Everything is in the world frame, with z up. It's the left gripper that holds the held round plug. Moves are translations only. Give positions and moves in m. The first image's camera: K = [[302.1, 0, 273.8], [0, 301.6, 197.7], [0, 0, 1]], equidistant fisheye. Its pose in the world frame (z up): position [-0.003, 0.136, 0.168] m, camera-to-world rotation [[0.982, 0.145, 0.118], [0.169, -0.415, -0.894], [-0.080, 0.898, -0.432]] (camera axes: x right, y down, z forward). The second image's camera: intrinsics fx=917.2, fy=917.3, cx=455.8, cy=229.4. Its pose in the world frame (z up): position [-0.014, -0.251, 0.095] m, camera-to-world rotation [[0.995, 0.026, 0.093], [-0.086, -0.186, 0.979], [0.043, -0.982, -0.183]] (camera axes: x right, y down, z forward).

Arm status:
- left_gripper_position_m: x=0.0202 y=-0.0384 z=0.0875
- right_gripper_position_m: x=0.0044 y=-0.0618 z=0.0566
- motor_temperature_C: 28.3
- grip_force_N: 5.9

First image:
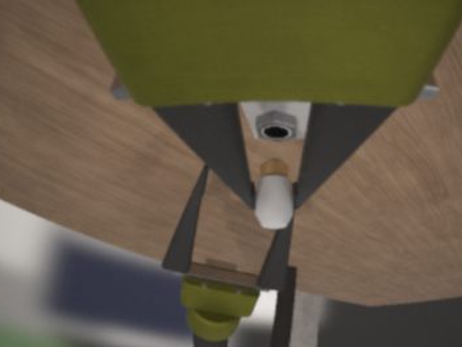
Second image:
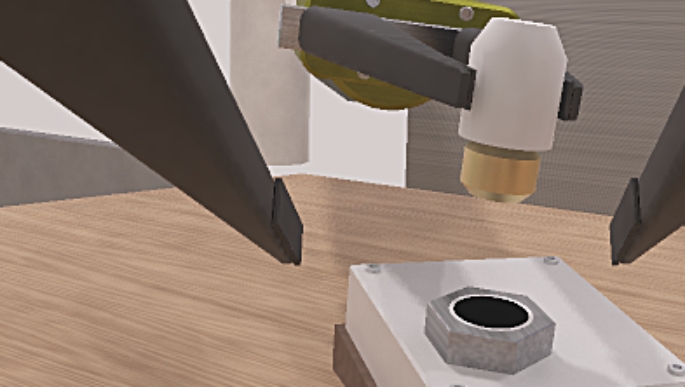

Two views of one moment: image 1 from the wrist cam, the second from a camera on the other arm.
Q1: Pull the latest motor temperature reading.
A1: 28.3 C
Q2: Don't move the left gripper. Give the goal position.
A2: x=0.0202 y=-0.0384 z=0.0875
